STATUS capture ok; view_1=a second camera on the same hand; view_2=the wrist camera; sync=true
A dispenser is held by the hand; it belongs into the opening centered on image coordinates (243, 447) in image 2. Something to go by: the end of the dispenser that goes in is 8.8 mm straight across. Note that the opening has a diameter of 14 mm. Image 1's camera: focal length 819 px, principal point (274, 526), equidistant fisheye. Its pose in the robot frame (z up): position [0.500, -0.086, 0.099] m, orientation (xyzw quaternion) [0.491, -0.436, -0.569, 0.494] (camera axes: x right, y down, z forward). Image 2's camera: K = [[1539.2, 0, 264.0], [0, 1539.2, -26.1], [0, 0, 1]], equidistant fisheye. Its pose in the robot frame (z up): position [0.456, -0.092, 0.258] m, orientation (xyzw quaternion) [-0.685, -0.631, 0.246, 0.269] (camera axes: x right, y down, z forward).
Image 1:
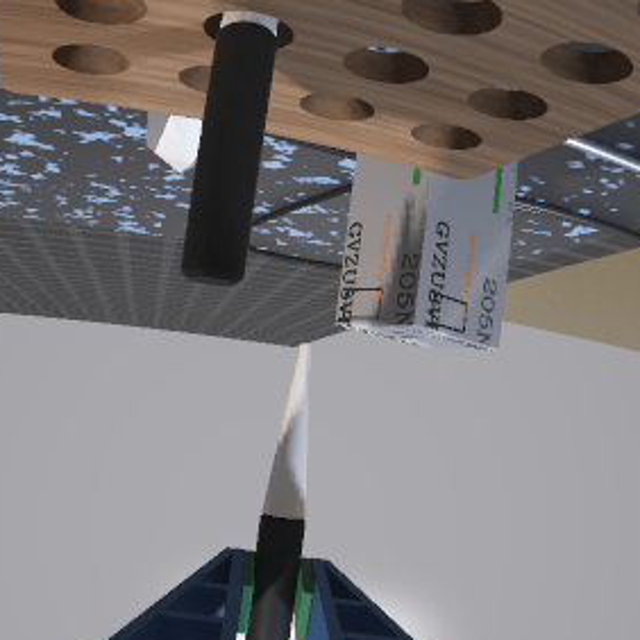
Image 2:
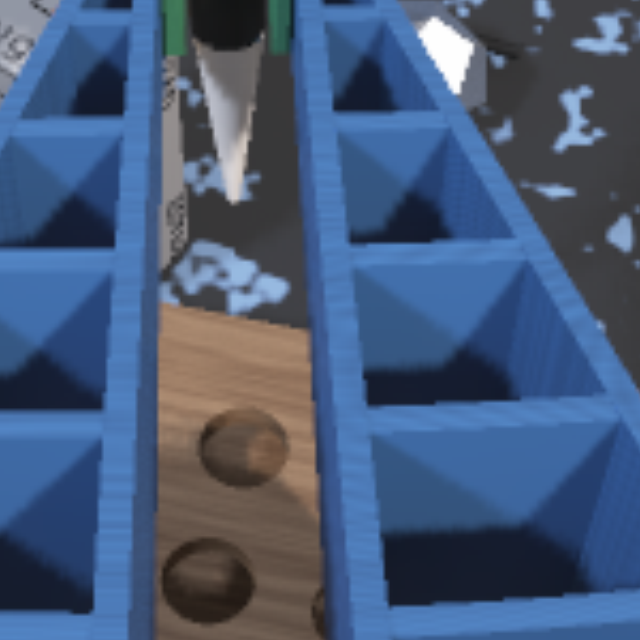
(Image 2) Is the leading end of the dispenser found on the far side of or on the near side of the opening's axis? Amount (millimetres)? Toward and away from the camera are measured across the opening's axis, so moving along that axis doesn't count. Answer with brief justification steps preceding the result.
Image 2: leading end at (233, 197), opening at (243, 447)
Image 1: leading end at (305, 344), opening at (337, 107)
Let g be the gap along the axis, d the offset away from image 2's camera, and s the offset to the right in image 2
s ≈ -0.7 mm
In image 2 it looks 34.0 mm out along the axis: 0.42 g + 0.91 d = 34.0
In image 1 it looks 47.0 mm out along the axis: 0.93 g + 0.37 d - 0.02 s = 47.0
Solving: g = 43.7 mm, d = 17.2 mm
So: far side, 17.2 mm
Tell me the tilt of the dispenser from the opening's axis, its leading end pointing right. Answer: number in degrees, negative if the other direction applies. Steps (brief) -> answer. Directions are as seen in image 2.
Leading end at (233, 197)
30 mm back along its center line: (229, 49)
If it were straight, that would be at (230, 57)
The difference has a component of 1.0 px left
At about 8.25 px/mm, that's 1.0 / 8.25 = 0.1 mm
Its back end leans asin(0.1 / 30) = 0° that way
So: 0
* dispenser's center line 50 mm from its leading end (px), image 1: (274, 587)
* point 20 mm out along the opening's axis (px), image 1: (324, 207)
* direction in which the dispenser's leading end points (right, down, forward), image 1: [0.12, -0.98, -0.17]
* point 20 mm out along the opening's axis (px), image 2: (242, 388)
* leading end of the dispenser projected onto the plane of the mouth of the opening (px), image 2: (237, 352)
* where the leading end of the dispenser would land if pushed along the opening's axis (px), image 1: (332, 136)
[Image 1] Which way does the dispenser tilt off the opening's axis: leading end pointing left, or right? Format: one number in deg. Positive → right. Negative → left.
0
